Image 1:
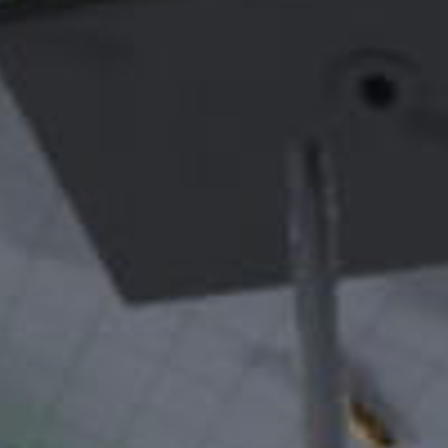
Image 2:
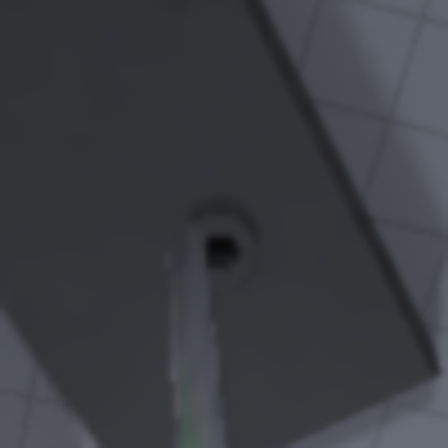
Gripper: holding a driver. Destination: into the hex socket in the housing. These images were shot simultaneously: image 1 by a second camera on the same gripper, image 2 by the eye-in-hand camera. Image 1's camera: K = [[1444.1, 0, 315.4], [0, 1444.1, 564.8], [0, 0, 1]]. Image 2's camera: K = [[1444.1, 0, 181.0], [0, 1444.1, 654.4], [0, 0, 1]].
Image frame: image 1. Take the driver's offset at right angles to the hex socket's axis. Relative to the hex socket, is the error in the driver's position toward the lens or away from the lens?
Away from the lens

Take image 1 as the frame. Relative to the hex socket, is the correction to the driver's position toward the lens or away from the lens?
Toward the lens

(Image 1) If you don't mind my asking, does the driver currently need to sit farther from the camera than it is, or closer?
closer

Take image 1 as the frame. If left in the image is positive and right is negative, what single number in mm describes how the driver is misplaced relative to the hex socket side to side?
+6.4 mm

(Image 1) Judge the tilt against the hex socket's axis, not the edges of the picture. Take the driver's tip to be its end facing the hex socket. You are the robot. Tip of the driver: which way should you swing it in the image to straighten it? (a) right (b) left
a

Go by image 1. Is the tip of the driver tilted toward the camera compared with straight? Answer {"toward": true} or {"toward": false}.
{"toward": false}

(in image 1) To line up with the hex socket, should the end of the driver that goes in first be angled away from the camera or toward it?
toward

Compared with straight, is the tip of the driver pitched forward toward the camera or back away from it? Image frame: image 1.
The tip is pitched back away from the camera.
